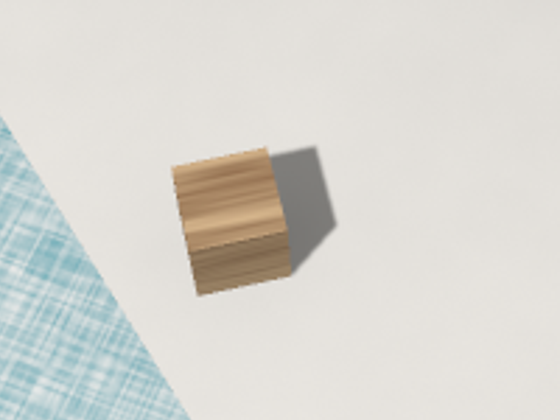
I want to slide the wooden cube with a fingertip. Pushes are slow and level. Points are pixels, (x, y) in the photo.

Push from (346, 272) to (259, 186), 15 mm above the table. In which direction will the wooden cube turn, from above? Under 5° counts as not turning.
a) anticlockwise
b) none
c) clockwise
a
